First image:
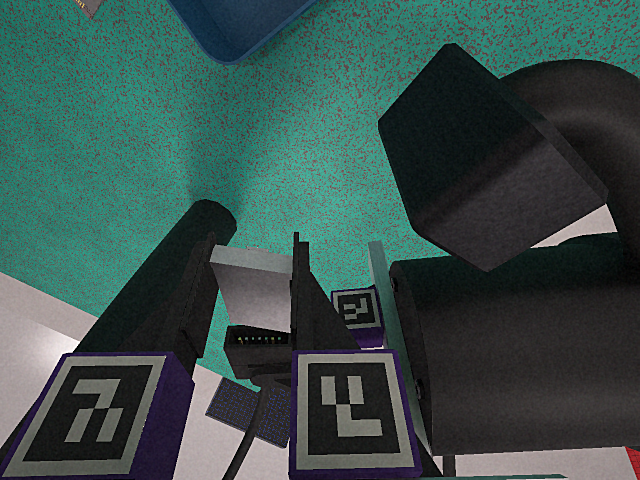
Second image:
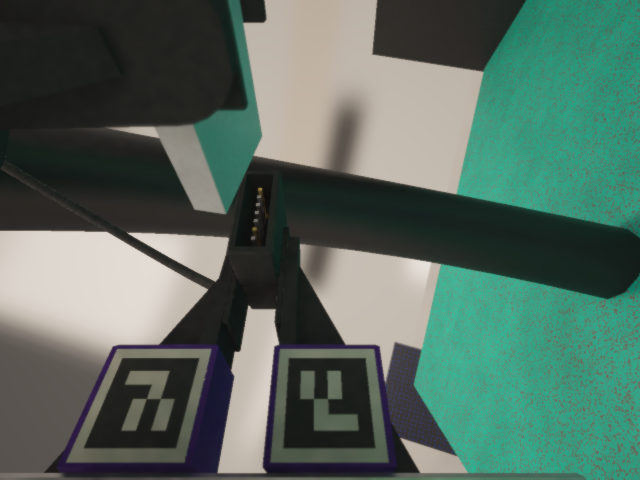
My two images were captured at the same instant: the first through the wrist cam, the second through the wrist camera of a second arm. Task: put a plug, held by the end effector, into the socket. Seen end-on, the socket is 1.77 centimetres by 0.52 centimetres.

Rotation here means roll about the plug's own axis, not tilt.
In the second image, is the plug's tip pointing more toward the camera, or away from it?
away
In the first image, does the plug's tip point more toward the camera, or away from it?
away
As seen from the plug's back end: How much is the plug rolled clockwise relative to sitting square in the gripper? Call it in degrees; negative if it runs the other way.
+11
